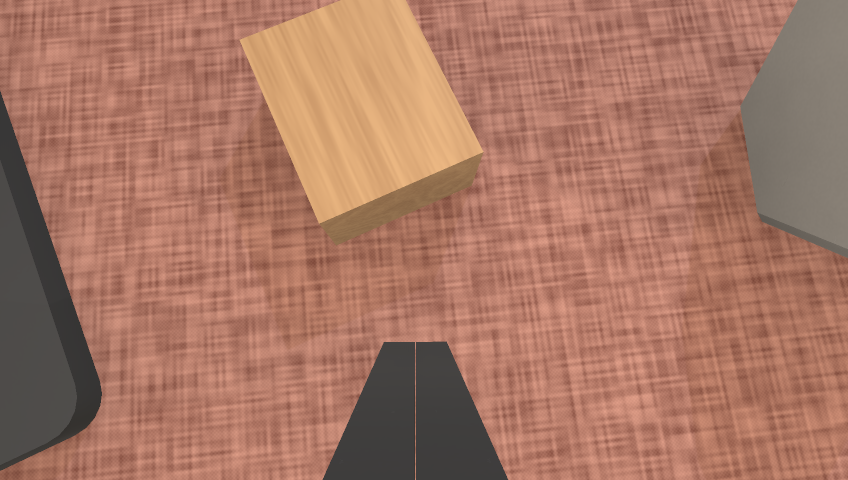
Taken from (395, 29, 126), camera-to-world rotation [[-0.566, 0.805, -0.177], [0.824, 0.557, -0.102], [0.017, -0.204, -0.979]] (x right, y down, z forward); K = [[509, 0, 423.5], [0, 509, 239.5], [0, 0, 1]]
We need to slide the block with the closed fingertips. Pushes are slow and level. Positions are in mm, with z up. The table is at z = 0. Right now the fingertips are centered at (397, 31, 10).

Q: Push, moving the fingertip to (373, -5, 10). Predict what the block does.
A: It slides, and turns clockwise by about 15° (seen from above).

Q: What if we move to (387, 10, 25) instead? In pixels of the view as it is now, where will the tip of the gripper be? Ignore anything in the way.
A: (361, 257)

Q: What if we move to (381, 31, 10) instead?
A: (456, 297)
